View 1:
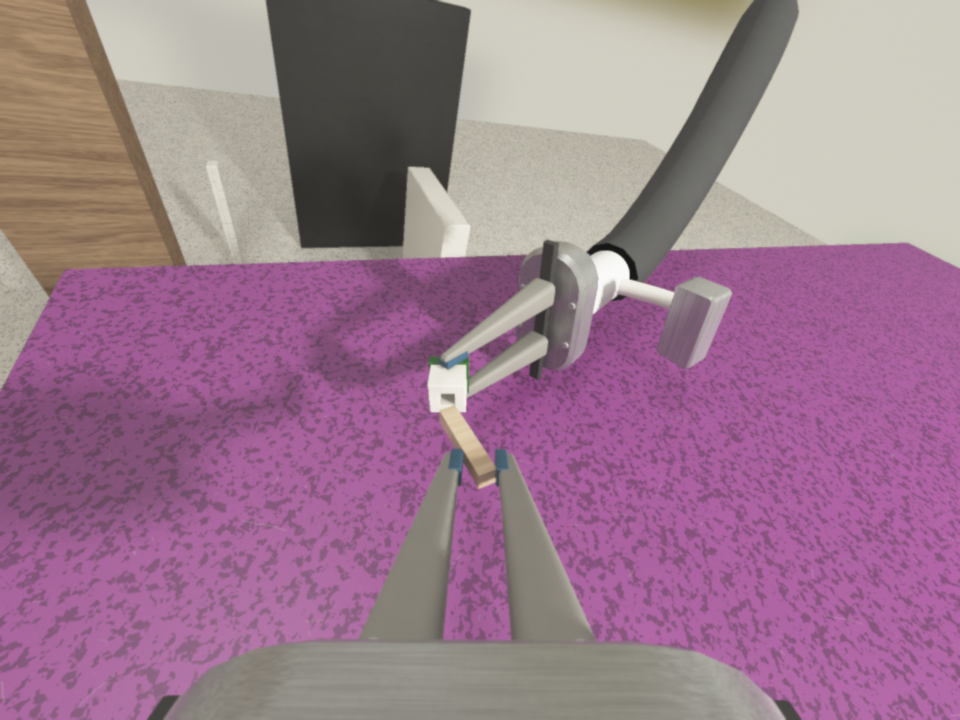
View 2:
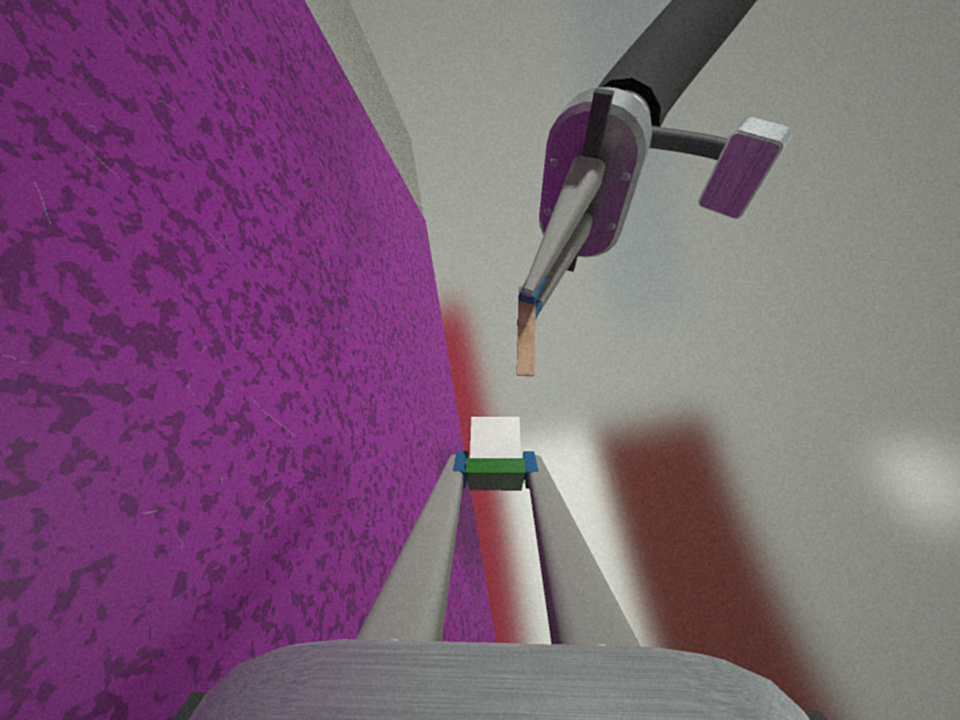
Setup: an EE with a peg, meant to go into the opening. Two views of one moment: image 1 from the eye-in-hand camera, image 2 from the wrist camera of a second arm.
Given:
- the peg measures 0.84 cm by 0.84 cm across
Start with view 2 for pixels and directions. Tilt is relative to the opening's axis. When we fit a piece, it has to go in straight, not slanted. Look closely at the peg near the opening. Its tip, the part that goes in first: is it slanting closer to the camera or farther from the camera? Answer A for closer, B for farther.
B

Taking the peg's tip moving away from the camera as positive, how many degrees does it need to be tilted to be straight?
-27°

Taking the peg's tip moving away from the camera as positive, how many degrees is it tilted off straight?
27°

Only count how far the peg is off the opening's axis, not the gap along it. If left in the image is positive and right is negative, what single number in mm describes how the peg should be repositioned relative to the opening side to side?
+15 mm

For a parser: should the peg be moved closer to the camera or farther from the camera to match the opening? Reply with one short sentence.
It should be moved farther from the camera.

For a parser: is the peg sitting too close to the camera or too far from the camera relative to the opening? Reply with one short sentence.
It is too close to the camera.

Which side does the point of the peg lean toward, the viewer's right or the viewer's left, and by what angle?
The viewer's left, 3°
